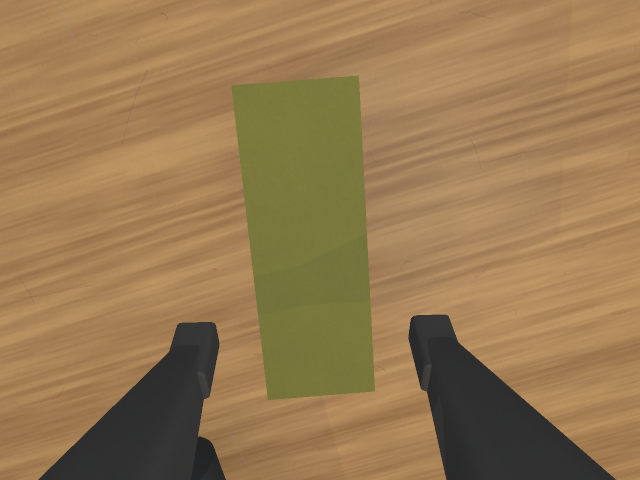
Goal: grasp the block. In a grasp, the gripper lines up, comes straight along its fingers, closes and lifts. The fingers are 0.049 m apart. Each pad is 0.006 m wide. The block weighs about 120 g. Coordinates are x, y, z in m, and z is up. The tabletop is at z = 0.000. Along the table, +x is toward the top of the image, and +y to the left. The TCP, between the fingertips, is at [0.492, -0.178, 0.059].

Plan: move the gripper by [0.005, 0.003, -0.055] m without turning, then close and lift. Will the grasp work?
Yes
